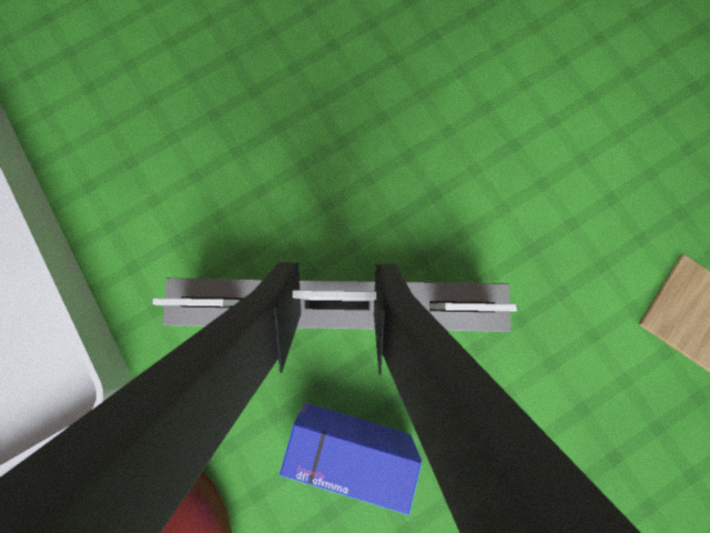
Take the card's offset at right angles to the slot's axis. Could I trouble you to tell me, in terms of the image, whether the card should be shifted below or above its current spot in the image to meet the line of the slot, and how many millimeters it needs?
Below, 3 mm

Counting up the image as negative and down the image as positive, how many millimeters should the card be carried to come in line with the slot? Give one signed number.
+3 mm

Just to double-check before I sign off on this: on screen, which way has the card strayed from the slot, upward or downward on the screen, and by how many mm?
Upward, 3 mm

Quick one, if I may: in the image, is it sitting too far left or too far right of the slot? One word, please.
right
